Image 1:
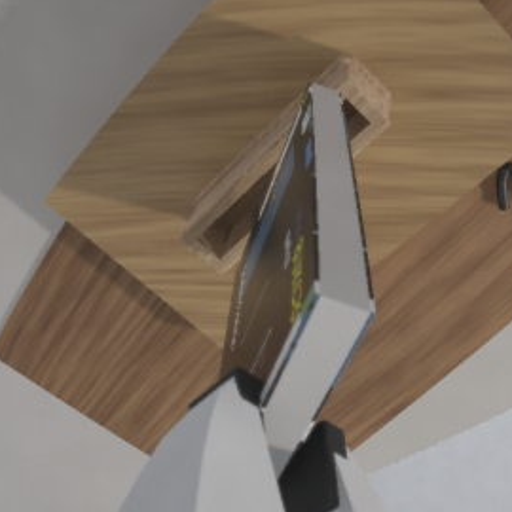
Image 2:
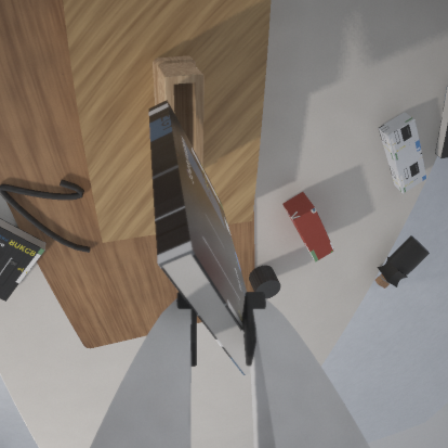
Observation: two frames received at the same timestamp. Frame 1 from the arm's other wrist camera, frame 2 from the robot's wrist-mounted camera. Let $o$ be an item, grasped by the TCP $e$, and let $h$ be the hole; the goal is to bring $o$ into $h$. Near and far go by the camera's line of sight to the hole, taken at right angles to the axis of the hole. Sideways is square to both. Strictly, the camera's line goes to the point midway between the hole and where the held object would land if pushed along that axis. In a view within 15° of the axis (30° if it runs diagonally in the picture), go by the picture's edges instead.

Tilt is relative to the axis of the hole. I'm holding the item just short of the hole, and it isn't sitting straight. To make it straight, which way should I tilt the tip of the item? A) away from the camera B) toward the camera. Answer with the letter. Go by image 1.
A
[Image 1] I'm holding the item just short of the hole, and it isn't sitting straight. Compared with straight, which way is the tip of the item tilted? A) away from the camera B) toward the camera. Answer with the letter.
B
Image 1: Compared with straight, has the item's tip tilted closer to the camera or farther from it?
Closer to the camera.
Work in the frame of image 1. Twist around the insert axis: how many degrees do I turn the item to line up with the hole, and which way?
24°, clockwise
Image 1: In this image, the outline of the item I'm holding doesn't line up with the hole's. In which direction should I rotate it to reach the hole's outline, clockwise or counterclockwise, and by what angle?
Clockwise, 24°.
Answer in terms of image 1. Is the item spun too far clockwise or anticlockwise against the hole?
anticlockwise
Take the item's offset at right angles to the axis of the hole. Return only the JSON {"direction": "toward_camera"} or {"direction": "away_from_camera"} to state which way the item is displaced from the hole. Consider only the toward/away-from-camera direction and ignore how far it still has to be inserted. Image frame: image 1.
{"direction": "toward_camera"}
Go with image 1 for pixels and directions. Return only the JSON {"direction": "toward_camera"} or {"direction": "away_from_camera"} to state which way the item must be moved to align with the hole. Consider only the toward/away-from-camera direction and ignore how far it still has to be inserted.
{"direction": "away_from_camera"}
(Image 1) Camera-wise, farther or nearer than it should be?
Nearer
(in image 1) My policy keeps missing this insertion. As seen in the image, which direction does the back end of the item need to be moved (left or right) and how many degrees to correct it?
Left, 5 degrees
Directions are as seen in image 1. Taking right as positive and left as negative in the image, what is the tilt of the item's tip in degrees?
-5°
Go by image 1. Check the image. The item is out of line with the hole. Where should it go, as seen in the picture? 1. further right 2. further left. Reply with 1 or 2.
2
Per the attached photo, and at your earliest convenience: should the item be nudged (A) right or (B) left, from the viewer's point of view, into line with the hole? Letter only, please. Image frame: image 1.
B
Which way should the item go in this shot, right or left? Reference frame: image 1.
It should go left.
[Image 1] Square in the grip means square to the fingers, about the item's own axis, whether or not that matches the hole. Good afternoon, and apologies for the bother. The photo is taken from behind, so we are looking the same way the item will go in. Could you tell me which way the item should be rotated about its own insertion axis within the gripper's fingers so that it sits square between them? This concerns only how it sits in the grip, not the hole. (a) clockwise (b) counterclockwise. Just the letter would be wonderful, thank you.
a
